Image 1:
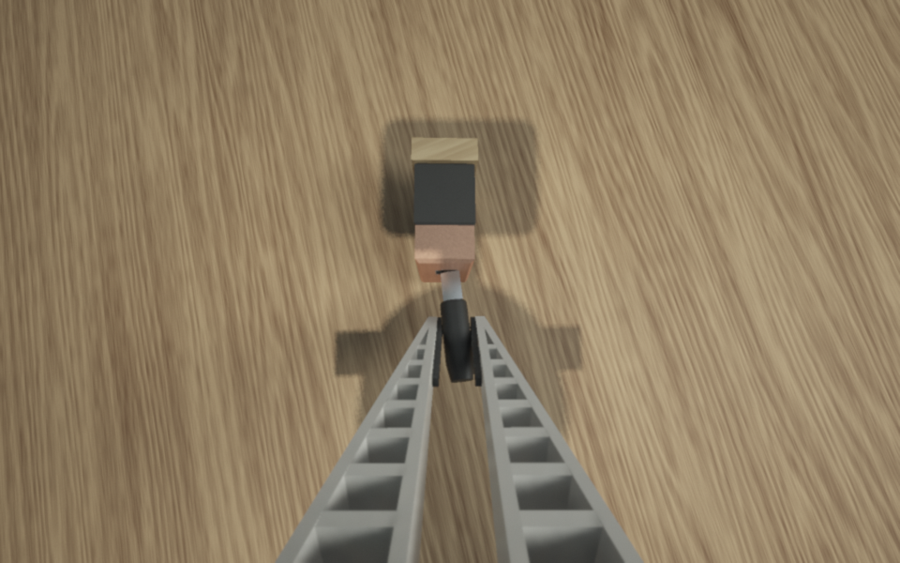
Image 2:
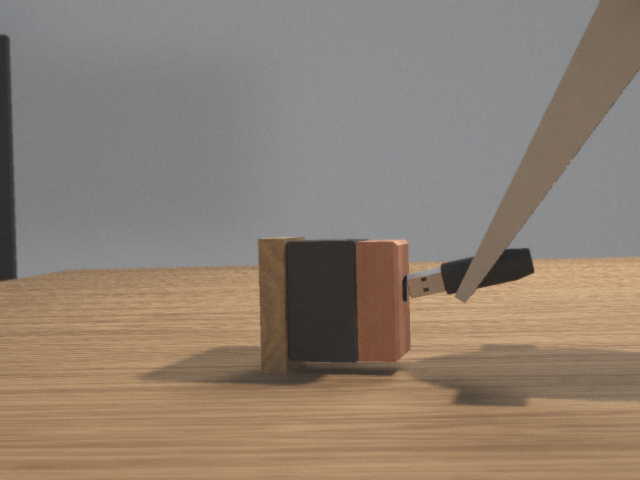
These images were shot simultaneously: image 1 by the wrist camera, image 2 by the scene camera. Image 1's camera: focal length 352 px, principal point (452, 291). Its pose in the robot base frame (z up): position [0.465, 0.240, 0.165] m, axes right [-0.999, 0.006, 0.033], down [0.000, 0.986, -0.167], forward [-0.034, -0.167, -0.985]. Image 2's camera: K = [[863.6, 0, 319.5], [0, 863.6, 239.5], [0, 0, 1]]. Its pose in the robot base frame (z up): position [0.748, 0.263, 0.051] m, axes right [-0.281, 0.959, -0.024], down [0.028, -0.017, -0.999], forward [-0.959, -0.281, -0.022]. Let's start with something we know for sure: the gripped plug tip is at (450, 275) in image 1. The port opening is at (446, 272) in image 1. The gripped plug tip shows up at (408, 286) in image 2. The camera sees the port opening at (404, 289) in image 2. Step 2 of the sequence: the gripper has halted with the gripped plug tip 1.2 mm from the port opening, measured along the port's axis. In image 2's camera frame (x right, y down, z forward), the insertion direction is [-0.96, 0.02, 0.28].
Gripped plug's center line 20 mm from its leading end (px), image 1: (455, 323)
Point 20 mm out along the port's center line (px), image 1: (446, 322)
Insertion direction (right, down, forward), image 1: [-0.01, -0.99, 0.17]
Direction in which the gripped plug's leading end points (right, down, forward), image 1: [-0.11, -0.93, 0.36]
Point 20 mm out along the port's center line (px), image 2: (464, 289)
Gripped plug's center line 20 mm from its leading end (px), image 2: (467, 274)
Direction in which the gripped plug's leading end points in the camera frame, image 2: [-0.96, 0.22, 0.19]
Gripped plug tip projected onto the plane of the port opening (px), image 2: (405, 286)
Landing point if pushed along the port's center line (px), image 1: (450, 272)
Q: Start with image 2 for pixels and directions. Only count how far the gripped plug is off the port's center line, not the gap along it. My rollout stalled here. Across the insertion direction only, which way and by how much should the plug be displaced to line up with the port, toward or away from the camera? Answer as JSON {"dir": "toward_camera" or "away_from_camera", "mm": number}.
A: {"dir": "toward_camera", "mm": 1.5}
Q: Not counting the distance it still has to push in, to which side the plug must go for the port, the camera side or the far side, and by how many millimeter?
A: To the camera side, 1.5 mm.
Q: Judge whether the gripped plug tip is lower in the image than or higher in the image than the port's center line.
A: Higher
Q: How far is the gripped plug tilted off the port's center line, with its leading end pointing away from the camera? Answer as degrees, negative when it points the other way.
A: -4.6
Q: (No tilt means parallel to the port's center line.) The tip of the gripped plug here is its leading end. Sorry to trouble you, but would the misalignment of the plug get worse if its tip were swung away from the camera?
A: No
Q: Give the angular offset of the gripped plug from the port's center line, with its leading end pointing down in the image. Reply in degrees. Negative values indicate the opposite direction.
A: 12.0
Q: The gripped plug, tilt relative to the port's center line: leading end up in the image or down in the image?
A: Down
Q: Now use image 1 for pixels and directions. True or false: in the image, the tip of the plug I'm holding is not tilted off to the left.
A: False
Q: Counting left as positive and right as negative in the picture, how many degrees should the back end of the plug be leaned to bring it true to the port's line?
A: 5.6°
